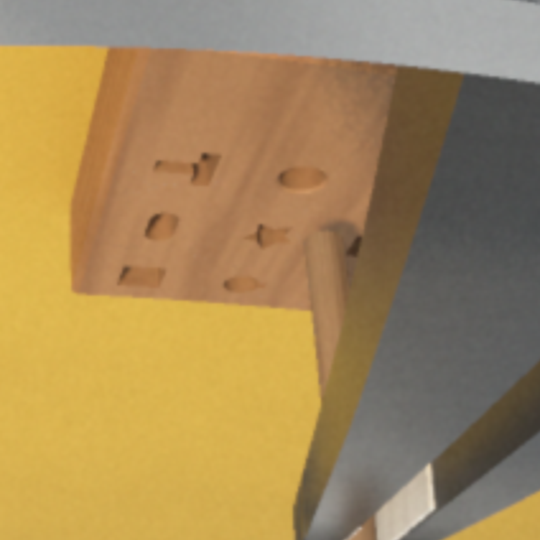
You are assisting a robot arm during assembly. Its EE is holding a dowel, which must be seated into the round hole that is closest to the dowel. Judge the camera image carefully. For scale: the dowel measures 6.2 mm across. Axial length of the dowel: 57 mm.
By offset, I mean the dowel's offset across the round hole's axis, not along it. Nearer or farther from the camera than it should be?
farther

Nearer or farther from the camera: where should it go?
nearer

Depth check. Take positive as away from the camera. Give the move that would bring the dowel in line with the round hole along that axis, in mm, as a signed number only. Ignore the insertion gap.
-1.7

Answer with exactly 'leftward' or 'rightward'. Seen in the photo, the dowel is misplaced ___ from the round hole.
rightward
